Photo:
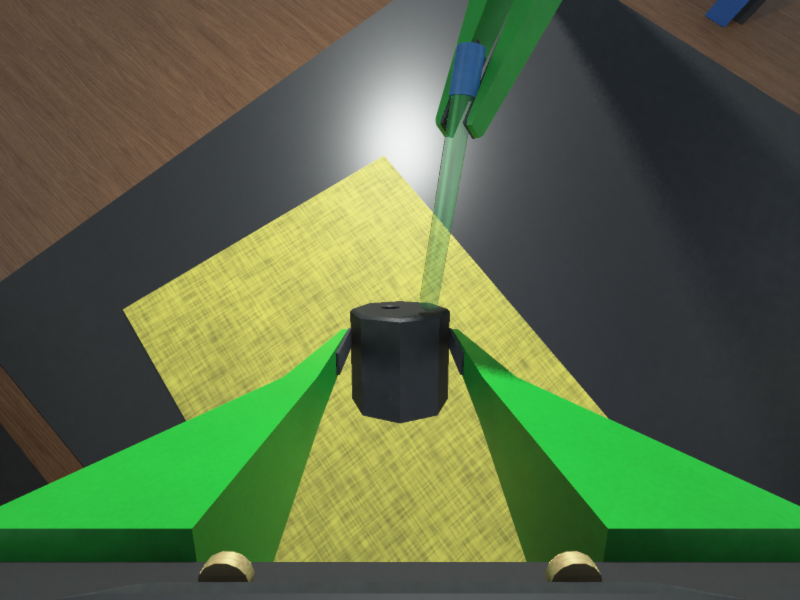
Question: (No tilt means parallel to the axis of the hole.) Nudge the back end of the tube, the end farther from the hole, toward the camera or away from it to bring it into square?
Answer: Away from it

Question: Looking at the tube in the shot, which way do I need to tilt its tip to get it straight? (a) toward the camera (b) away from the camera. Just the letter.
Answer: a

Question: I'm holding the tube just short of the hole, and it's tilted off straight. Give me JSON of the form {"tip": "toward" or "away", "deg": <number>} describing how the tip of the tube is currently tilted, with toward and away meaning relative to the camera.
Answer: {"tip": "away", "deg": 11}

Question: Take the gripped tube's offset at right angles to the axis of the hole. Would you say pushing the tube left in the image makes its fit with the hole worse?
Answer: No

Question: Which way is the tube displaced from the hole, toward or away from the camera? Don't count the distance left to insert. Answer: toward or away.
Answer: toward

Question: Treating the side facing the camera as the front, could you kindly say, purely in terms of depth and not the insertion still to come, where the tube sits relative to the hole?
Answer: In front of it

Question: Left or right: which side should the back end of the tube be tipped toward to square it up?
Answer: Left

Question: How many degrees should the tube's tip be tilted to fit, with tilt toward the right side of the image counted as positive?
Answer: 8°
